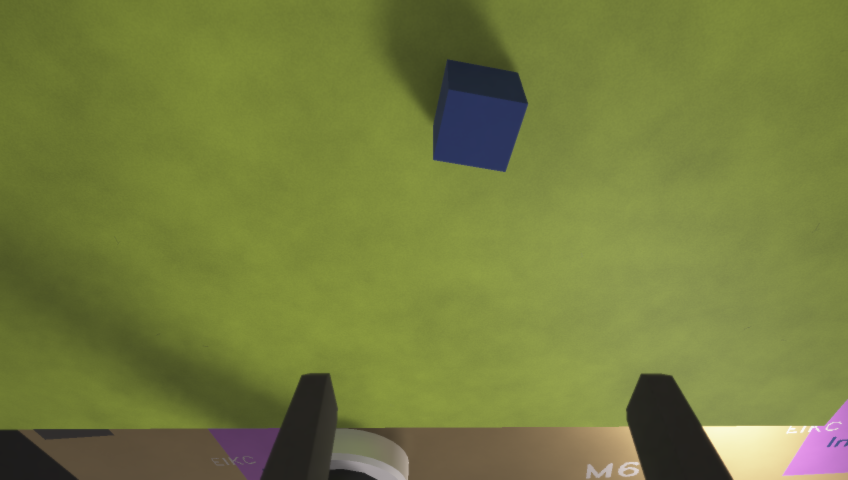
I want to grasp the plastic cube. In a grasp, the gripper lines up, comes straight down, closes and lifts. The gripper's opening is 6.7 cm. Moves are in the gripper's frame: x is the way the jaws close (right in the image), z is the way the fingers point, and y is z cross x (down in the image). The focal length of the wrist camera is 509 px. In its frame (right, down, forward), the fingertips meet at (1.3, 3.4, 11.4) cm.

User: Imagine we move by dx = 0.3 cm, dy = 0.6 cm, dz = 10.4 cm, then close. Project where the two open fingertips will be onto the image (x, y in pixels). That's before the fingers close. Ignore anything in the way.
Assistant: (383, 167) and (555, 166)

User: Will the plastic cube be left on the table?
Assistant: Yes.
